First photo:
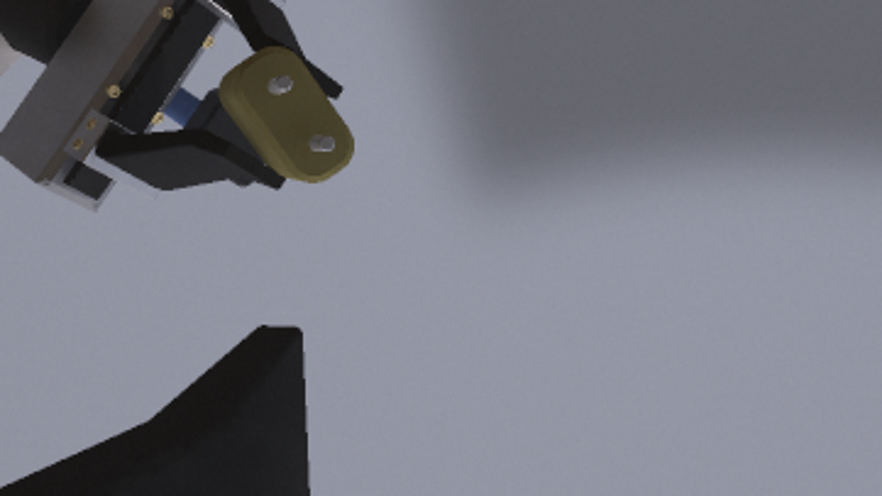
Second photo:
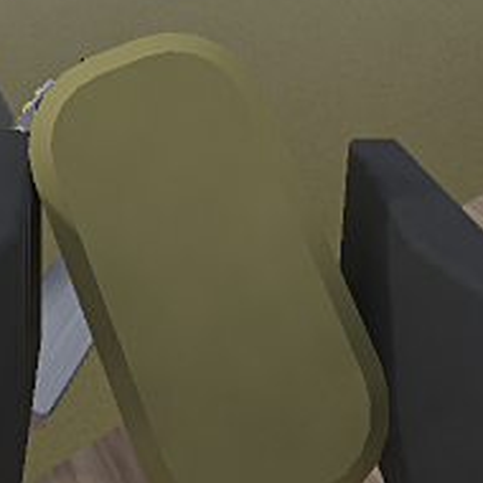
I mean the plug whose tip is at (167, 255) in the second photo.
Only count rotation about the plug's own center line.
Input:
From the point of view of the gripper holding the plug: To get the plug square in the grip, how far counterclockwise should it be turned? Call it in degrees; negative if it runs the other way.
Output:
-22.7

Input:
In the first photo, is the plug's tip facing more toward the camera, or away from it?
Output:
Toward
